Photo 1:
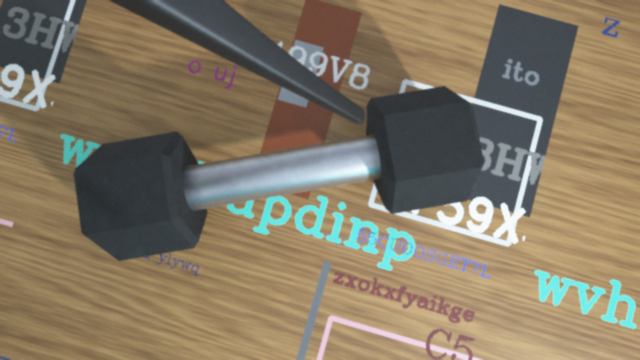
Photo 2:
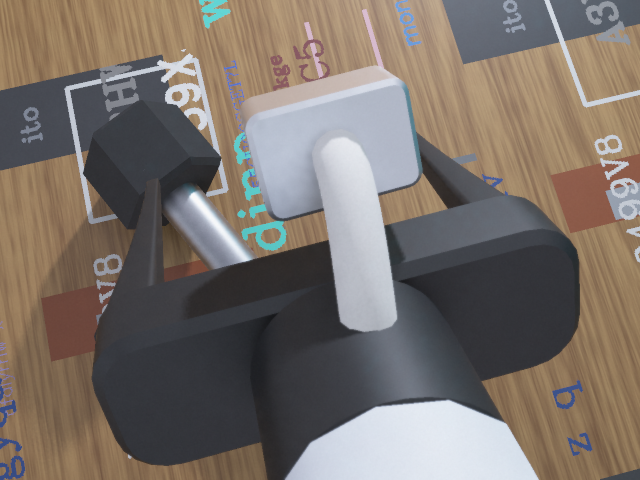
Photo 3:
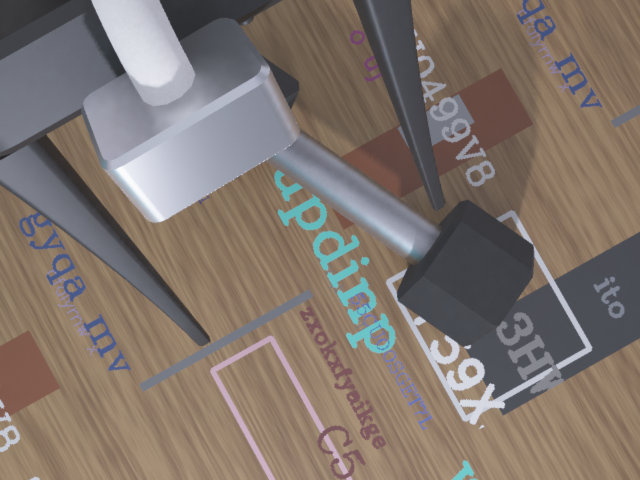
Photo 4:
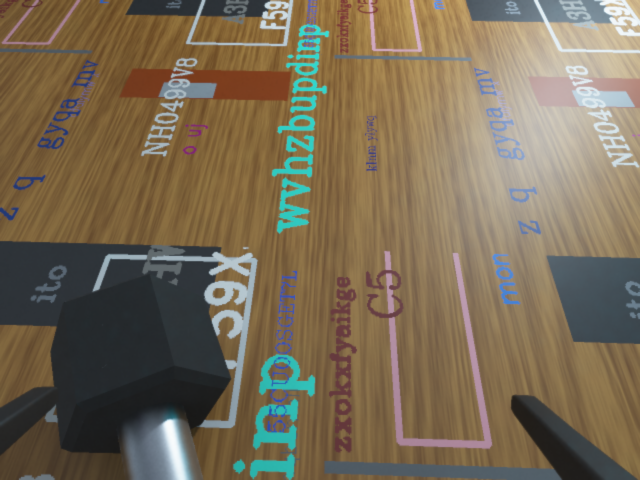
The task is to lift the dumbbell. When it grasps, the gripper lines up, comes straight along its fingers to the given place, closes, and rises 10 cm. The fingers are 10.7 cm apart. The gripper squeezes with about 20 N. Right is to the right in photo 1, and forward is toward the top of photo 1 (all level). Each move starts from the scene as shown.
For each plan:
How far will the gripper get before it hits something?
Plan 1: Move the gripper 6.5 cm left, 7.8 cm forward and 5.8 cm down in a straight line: About 9.4 cm
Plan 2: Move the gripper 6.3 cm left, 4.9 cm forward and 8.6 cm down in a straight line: About 10.7 cm
